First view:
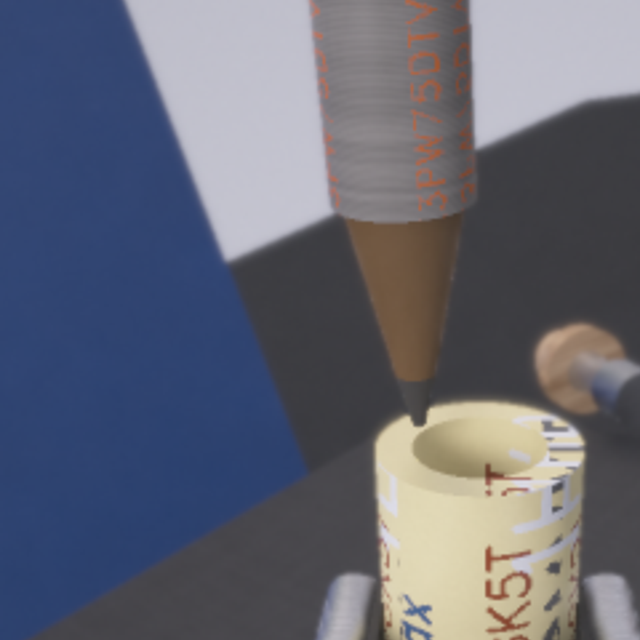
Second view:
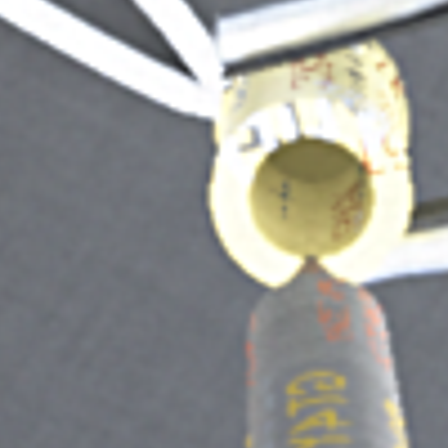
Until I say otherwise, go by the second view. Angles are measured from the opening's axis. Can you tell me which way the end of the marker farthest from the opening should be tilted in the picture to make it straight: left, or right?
Left
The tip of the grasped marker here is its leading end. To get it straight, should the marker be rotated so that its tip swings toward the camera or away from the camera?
Away from the camera
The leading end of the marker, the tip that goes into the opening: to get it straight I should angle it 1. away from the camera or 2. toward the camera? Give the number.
1
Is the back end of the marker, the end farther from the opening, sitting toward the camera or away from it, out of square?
Away from it
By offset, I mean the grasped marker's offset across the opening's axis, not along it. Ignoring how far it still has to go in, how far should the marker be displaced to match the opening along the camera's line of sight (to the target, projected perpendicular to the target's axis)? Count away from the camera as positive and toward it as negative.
-8.3 mm
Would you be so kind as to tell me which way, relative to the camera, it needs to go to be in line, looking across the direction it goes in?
Toward the camera
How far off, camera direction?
8.3 mm too far from the camera.
